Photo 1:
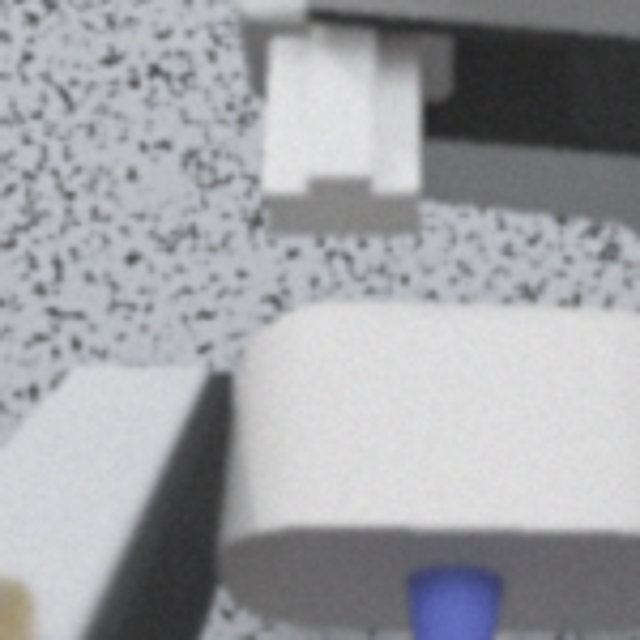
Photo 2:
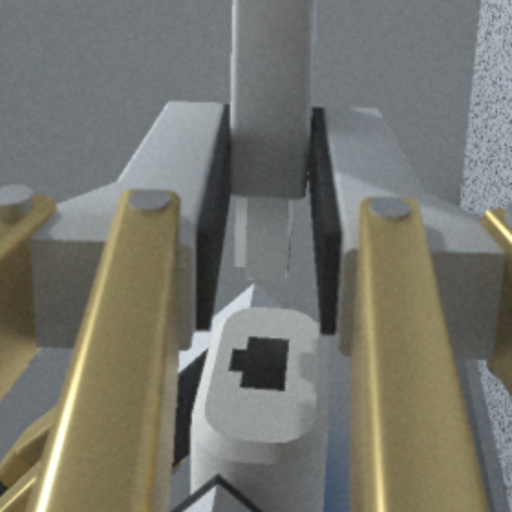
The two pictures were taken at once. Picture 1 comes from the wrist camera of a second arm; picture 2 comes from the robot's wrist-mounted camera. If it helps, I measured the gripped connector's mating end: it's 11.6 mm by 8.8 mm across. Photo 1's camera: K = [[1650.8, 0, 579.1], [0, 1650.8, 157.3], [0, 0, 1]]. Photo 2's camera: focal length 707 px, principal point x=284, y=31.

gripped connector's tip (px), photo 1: x=342, y=215
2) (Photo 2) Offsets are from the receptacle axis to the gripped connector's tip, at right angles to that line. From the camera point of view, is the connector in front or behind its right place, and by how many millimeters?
Behind, 9.7 mm
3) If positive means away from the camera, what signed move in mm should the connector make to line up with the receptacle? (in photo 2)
-9.7 mm
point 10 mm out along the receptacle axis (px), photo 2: x=267, y=306
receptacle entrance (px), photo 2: x=265, y=362
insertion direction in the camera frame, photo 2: [-0.04, 0.97, 0.24]
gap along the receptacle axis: 11.7 mm
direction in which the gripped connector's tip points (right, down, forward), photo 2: [-0.03, 0.98, 0.20]
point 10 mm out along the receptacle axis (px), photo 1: x=468, y=243
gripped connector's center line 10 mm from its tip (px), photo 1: x=346, y=110
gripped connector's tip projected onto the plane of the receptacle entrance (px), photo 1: x=330, y=351
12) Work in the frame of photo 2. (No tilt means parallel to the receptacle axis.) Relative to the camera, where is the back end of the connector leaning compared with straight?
Away from the camera
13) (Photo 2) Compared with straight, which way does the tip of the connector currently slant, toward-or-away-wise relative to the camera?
Toward the camera
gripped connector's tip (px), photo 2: x=269, y=262
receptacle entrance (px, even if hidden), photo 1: x=463, y=359
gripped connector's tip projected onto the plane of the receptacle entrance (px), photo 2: x=267, y=323
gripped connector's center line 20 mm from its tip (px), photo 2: x=272, y=149
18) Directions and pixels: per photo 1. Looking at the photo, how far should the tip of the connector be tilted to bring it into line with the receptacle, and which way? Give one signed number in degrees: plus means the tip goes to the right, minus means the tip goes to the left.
-3°
